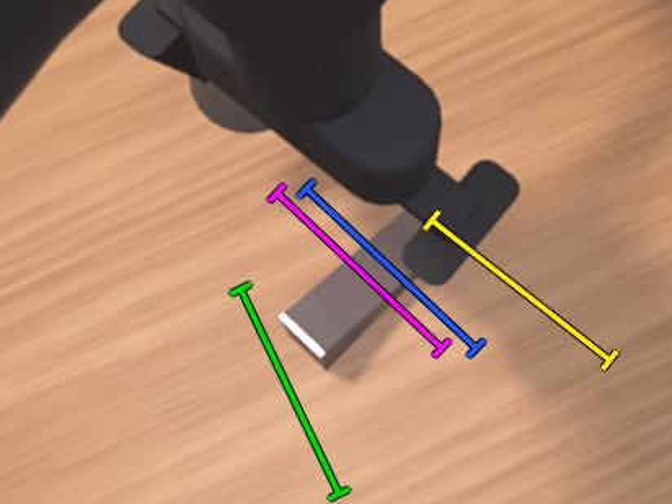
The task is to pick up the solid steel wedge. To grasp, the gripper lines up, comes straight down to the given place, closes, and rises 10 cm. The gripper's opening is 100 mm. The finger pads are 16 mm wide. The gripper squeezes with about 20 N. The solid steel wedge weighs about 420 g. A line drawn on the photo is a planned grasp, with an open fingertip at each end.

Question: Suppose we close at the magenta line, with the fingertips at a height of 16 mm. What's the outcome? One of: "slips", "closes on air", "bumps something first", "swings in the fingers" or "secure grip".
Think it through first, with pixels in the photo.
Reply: Open fingertips: [276, 192] and [441, 348]
Way in: clear.
The fingers overlap it by 14 mm from their tips.
Width at the pads: 23 mm
Once gripped, the pads press on it head-on.
Weight: about 420 g
Center of mass: [359, 291], 6 mm horizontally from the middle of where it's gripped
The pads can hold that.
Answer: secure grip
